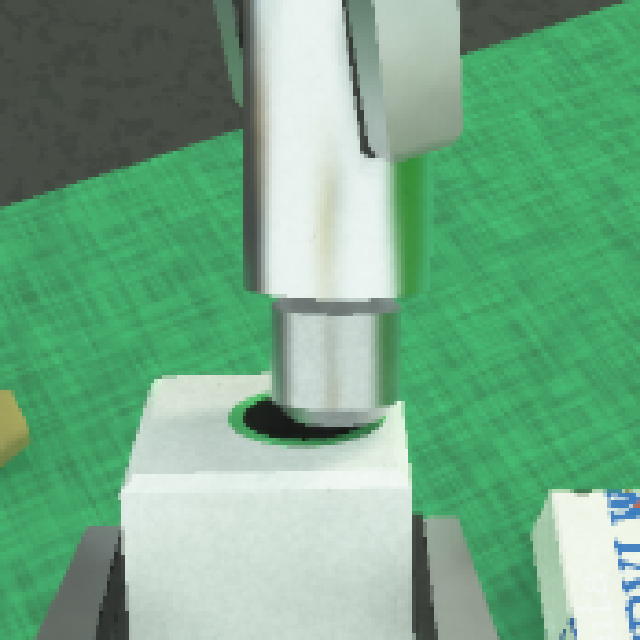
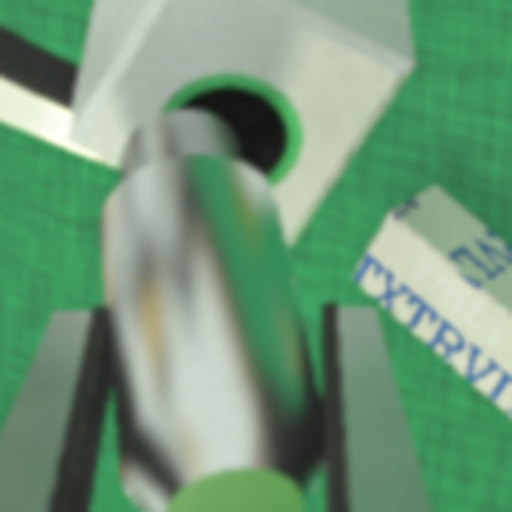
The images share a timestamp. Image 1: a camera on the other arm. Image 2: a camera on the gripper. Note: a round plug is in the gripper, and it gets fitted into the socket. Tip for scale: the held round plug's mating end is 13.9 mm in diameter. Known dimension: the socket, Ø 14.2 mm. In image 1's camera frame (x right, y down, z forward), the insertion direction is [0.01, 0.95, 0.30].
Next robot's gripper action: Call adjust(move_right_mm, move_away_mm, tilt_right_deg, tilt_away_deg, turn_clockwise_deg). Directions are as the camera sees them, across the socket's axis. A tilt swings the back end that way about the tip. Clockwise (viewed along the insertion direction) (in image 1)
adjust(-3.0, 5.0, -2, -10, 0)
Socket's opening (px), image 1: (307, 415)
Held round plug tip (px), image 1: (335, 416)
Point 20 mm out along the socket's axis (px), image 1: (302, 240)
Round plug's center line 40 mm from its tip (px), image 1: (338, 37)
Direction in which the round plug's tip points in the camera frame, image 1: [-0.01, 0.99, 0.13]
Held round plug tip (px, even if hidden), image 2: (178, 147)
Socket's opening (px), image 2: (229, 137)
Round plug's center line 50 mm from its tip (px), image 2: (227, 476)
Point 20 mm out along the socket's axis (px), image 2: (224, 234)
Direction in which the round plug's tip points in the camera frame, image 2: [-0.17, -0.55, 0.82]
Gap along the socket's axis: 1.8 mm
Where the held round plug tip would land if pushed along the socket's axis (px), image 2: (179, 139)
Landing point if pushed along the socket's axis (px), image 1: (335, 432)

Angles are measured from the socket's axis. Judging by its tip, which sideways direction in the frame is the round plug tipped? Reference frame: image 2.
Left
